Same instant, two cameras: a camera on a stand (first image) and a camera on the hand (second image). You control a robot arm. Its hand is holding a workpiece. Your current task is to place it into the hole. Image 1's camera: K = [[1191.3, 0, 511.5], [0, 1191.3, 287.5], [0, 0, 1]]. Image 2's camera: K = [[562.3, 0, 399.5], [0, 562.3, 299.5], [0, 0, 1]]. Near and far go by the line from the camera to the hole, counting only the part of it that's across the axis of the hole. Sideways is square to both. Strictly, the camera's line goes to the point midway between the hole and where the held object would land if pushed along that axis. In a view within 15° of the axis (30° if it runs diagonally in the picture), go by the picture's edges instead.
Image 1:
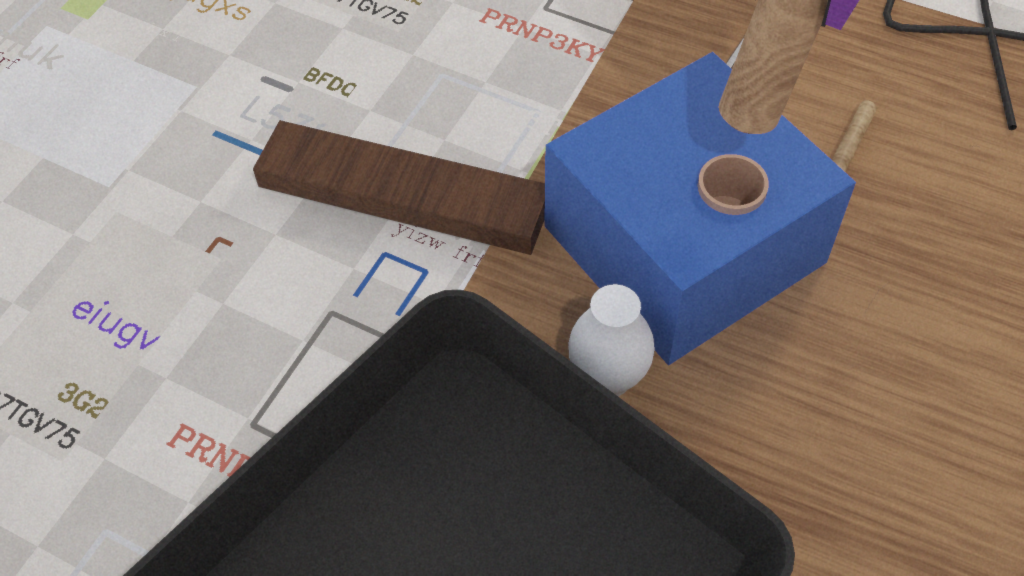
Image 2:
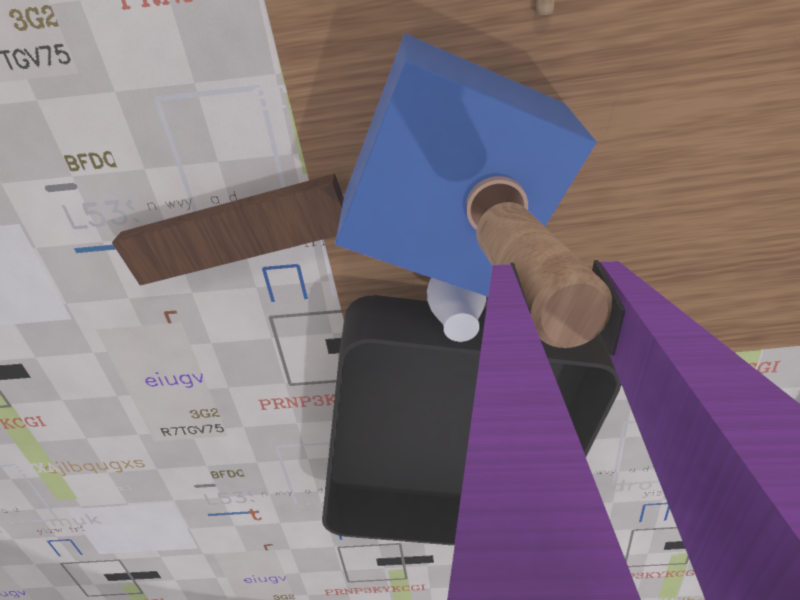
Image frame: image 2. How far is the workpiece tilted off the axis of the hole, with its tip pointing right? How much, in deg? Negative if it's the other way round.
-8
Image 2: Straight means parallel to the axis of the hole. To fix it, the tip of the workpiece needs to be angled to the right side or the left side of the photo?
It needs to be angled to the right side.
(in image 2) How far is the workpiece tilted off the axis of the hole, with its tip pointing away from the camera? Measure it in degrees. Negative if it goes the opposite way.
8
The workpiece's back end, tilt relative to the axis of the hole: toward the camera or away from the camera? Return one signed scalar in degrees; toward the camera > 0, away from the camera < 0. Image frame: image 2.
8
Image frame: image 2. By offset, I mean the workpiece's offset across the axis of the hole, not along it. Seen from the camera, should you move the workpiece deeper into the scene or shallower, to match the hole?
Deeper
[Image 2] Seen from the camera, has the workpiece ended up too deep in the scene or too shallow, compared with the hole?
Too shallow
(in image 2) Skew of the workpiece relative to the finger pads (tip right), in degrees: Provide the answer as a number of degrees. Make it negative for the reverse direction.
-5
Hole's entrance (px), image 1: x=733, y=181
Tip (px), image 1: x=746, y=117
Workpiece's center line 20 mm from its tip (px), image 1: x=765, y=70
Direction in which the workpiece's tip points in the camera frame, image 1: [-0.15, 0.63, 0.76]
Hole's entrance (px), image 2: x=497, y=208
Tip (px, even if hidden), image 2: x=503, y=229
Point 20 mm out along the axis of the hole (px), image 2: x=505, y=233
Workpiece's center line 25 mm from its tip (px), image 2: x=524, y=253
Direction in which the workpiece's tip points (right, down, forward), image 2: [-0.08, -0.41, 0.91]
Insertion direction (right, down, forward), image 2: [0.00, -0.58, 0.82]
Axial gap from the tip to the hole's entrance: 26.9 mm
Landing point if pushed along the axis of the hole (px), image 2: x=493, y=196
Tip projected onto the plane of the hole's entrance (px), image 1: x=735, y=168
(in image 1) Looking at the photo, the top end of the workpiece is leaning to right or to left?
right
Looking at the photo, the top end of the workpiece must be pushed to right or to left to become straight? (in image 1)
left
